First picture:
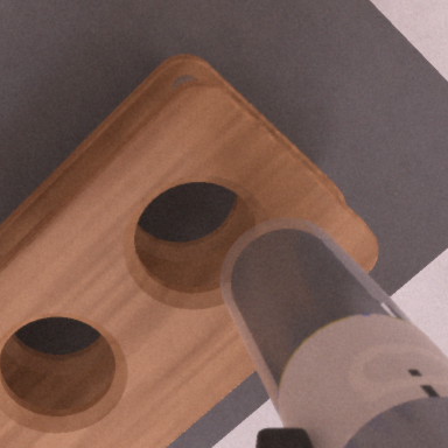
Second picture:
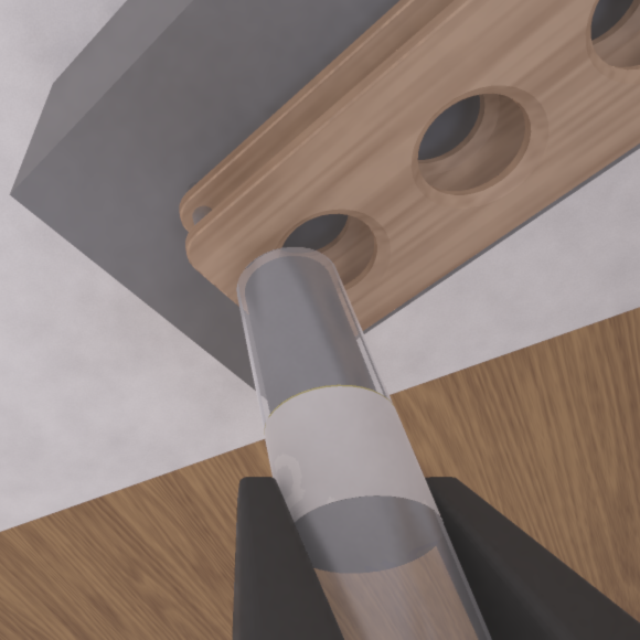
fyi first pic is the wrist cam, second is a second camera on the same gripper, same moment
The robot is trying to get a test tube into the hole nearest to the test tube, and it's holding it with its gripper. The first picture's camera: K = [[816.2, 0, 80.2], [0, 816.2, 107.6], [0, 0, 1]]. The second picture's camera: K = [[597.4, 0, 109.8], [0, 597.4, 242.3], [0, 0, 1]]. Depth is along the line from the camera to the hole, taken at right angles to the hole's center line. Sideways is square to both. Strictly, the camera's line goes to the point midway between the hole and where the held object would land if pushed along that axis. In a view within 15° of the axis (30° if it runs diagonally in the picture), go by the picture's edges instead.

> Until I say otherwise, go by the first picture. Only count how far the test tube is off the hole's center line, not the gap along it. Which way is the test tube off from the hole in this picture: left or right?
right
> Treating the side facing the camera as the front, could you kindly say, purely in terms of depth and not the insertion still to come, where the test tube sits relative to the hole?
Behind it
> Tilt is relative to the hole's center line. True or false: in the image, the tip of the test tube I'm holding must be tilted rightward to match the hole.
True
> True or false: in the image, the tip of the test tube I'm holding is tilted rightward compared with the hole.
False
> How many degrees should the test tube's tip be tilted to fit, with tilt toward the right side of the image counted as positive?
4°
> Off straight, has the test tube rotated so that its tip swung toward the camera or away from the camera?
Away from the camera
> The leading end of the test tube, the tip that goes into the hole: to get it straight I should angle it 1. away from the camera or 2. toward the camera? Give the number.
2
